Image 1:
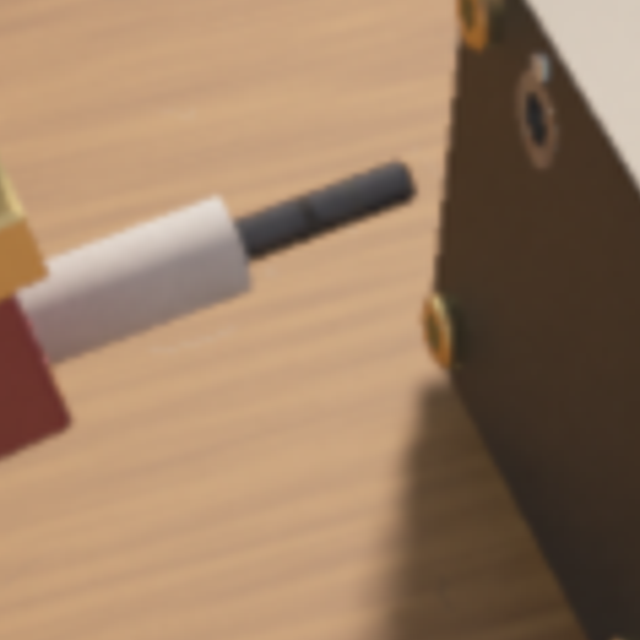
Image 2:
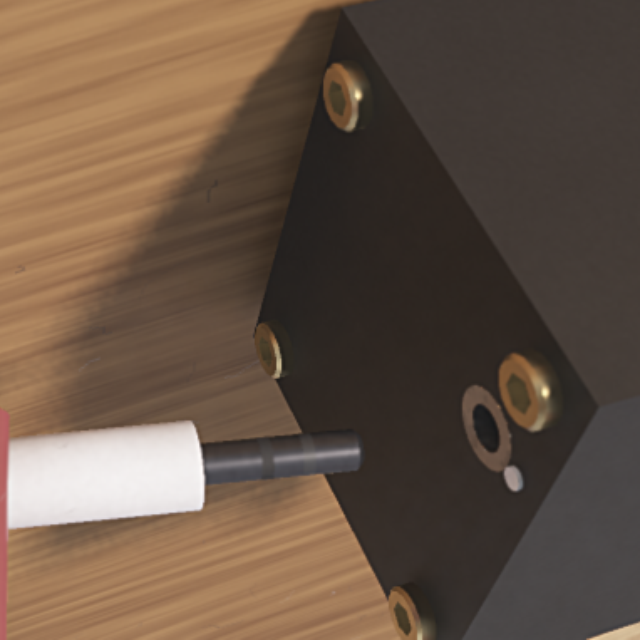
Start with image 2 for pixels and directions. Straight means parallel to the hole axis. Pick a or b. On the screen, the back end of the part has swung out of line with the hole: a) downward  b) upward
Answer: b
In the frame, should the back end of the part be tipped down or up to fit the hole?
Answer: down
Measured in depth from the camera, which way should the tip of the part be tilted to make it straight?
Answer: Away from the camera
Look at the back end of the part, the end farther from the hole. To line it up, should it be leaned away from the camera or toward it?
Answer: Toward it
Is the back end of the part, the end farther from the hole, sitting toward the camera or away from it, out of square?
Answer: Away from it
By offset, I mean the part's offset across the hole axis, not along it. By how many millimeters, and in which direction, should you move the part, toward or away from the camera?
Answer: 2.4 mm toward the camera
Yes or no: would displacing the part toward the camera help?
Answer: Yes
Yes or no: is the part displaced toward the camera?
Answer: No
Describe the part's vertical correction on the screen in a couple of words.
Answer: Move it down
